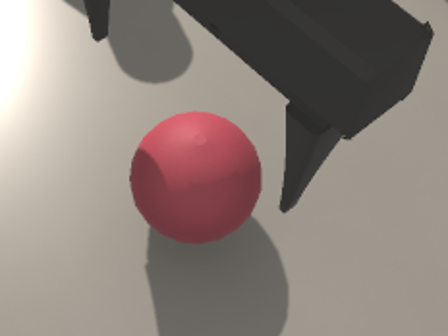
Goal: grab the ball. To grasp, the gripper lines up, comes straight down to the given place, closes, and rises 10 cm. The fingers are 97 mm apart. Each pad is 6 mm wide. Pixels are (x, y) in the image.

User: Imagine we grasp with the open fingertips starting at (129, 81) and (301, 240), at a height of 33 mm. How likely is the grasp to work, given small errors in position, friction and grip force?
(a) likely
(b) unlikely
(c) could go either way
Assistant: c
